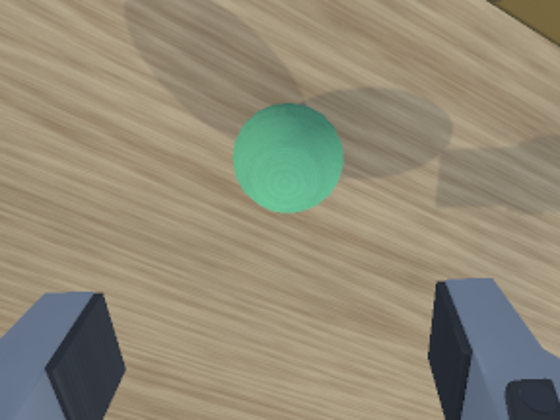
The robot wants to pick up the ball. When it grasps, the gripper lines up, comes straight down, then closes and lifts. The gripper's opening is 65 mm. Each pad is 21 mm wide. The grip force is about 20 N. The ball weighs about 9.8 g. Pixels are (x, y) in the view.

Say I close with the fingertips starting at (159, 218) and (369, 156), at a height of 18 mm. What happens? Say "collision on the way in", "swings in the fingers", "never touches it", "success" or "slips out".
success
